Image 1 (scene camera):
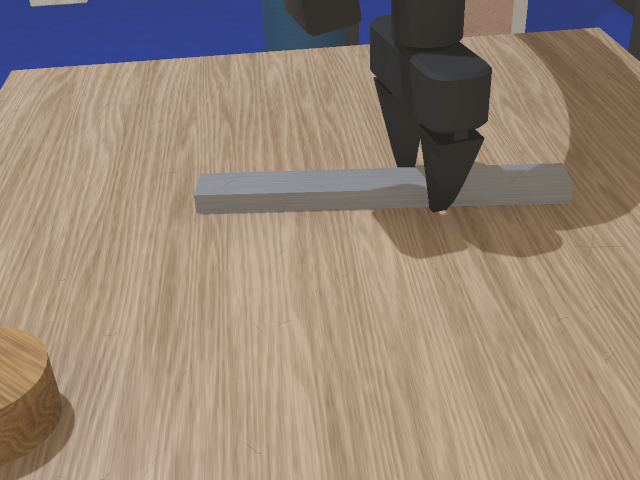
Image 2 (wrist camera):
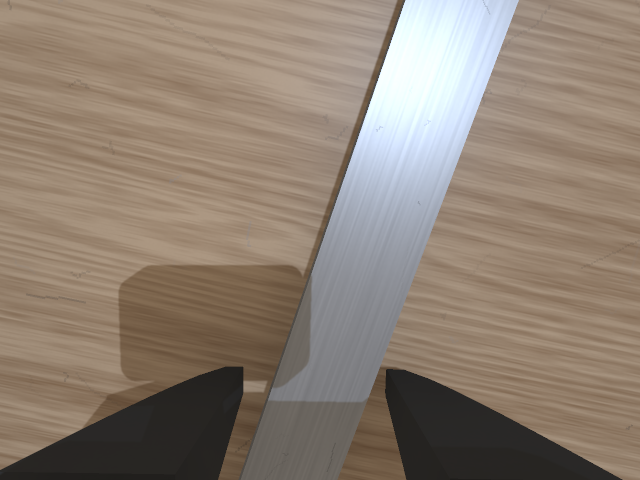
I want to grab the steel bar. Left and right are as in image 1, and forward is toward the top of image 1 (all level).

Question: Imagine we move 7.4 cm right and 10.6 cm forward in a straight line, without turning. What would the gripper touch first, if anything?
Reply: The steel bar
